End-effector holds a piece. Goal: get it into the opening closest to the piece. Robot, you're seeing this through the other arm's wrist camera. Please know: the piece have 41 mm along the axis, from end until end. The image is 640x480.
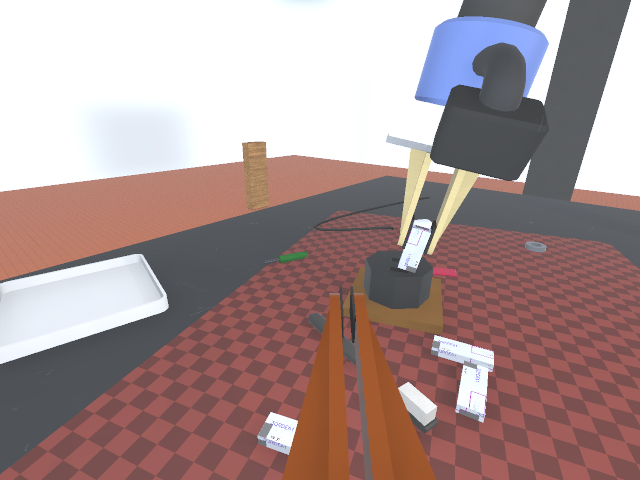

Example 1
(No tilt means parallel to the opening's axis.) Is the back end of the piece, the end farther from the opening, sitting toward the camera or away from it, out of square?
Toward the camera
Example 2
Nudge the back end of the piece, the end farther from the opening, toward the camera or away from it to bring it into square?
Away from it
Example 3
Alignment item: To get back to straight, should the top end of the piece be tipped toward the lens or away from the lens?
The top end should be tipped 9° away from the lens.
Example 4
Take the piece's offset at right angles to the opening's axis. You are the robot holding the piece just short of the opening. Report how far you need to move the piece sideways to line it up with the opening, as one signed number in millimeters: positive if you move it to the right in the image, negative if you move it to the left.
-6.7 mm
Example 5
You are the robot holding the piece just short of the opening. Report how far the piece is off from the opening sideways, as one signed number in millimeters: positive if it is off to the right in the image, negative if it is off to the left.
+6.7 mm
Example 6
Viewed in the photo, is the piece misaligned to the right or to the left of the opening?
Right
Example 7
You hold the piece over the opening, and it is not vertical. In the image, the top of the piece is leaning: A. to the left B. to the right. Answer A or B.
B
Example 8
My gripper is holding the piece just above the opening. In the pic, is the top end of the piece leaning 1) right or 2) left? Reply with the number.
1
